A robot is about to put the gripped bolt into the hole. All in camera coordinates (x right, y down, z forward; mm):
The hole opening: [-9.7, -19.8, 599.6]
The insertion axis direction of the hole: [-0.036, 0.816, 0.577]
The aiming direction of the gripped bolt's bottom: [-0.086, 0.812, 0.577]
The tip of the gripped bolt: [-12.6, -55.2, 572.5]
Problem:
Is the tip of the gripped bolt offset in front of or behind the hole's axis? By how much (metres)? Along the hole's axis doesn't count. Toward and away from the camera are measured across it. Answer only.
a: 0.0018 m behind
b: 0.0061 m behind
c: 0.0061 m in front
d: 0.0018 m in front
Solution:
d
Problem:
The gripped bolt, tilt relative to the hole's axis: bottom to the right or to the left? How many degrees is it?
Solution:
2.9° left
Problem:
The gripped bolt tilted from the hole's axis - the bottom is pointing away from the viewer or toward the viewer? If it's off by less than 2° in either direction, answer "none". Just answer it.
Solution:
none
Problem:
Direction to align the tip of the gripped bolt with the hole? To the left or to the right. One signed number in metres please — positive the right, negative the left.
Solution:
0.0044
